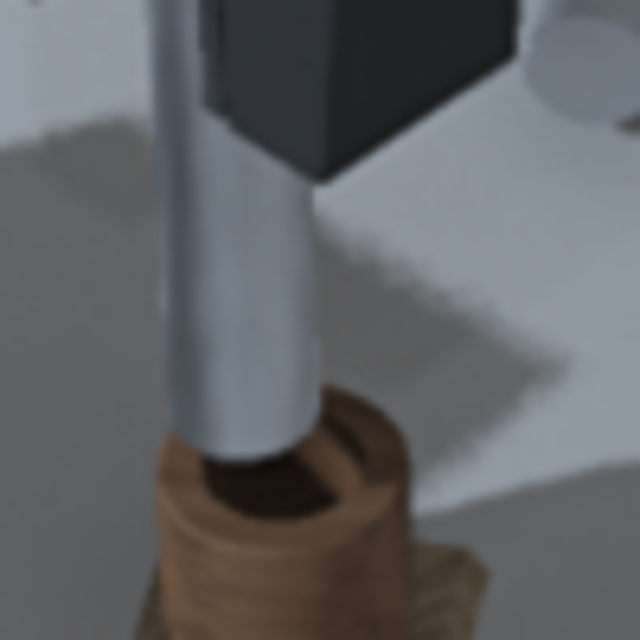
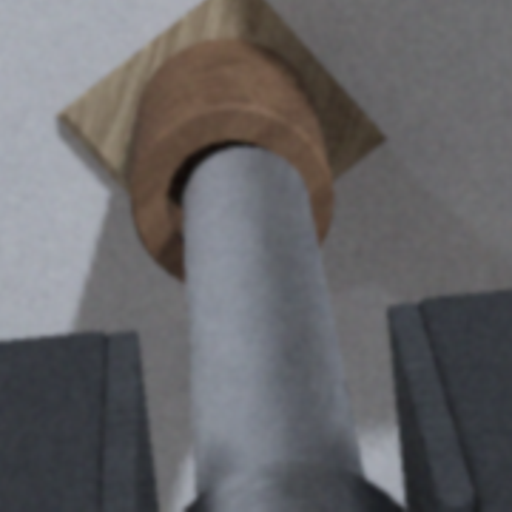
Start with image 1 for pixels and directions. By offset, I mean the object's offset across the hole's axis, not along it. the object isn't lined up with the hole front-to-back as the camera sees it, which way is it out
forward, toward the camera
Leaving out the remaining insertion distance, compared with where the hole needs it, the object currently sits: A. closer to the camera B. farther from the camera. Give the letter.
A
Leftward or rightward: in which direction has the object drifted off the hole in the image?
Leftward
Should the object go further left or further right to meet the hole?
right
